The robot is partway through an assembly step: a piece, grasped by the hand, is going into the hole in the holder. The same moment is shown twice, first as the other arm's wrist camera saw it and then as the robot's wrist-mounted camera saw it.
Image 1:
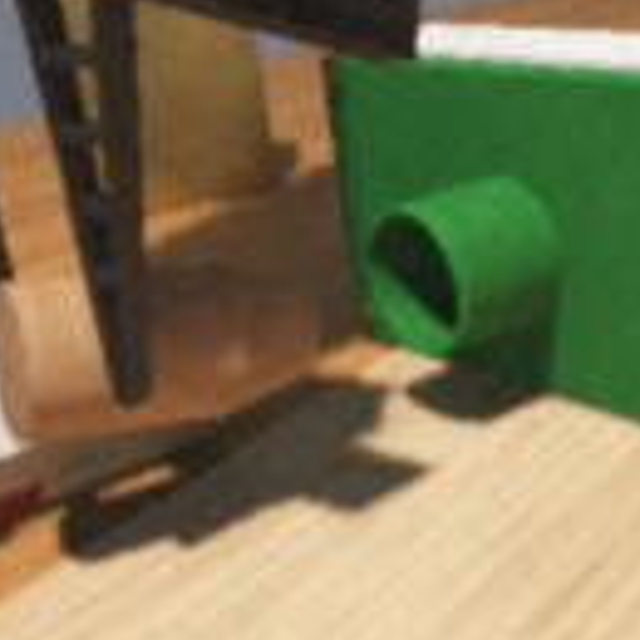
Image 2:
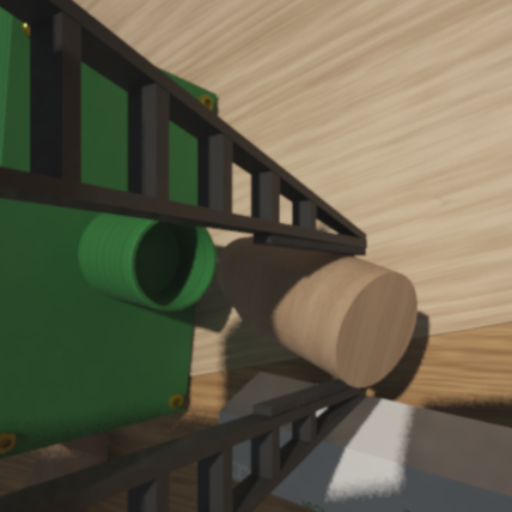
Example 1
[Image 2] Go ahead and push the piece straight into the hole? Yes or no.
No. Tilt the piece's tail end 10° toward the top of the picture and 8° further from the camera, pivoting on its tip. Shift the piece 2.3 mm toward the bottom of the picture. Then push it straight in.
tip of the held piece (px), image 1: x=301, y=328
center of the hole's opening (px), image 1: x=412, y=284
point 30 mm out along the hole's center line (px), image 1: x=290, y=327
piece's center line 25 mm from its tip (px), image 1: x=175, y=344
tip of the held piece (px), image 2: x=242, y=266
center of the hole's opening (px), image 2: x=177, y=262
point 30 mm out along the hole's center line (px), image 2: x=244, y=274
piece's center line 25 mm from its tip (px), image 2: x=296, y=291
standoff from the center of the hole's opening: 29.0 mm
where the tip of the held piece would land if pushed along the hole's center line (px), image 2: x=178, y=255
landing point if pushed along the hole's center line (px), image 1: x=419, y=286
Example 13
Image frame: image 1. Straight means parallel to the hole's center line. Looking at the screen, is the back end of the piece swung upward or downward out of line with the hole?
upward
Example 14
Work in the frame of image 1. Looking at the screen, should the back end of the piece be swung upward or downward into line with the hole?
downward
